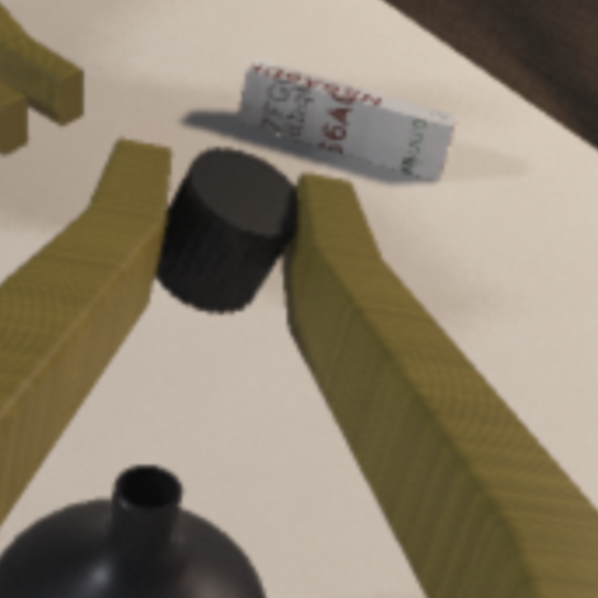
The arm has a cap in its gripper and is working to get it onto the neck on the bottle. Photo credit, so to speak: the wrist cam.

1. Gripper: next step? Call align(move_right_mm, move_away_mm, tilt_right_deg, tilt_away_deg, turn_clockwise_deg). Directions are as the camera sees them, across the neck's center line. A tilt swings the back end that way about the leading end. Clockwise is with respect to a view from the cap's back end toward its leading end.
align(-2.6, -2.1, -15, 10, 0)

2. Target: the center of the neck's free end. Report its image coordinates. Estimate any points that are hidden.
[148, 487]

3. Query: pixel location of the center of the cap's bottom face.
[202, 268]

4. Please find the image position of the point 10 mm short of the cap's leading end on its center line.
[226, 227]

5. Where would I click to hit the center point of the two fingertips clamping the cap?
[227, 202]

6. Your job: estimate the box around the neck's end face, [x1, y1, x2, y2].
[113, 463, 183, 513]

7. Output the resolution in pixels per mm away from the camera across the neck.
3.9

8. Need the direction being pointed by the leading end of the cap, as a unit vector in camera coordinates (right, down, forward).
[-0.43, 0.73, 0.53]

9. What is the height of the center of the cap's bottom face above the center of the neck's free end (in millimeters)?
47.1

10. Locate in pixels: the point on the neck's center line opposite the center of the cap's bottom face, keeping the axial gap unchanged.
[186, 272]

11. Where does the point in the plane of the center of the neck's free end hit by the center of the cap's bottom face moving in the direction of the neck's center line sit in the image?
[164, 482]

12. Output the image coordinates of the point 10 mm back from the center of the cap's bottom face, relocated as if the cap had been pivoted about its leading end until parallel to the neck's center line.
[212, 217]
